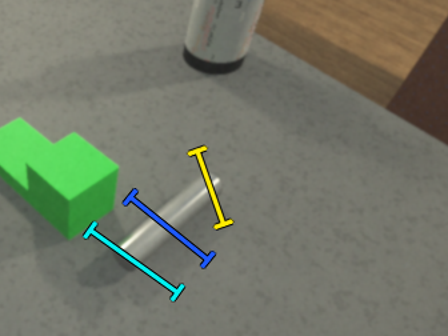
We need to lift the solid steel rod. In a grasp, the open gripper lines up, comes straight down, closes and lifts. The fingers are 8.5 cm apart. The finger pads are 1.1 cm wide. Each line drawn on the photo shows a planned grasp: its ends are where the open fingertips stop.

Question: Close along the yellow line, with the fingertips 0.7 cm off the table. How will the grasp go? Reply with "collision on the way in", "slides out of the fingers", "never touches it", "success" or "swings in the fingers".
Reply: slides out of the fingers
